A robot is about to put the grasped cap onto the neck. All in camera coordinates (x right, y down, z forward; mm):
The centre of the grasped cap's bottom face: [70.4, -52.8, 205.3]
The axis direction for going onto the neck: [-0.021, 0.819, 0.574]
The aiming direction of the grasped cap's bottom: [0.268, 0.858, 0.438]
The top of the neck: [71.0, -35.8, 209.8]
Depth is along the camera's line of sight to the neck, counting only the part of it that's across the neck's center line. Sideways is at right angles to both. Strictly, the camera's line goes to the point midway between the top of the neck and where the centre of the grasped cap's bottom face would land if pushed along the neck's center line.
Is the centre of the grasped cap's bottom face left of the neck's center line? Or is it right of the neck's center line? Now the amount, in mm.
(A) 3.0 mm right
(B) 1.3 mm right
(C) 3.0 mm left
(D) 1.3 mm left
C
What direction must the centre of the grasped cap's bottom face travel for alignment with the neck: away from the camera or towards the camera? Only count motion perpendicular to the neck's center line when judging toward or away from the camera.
towards
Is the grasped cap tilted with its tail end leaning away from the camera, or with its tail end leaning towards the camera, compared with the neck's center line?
away
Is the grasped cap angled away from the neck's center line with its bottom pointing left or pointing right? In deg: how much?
right, 18°
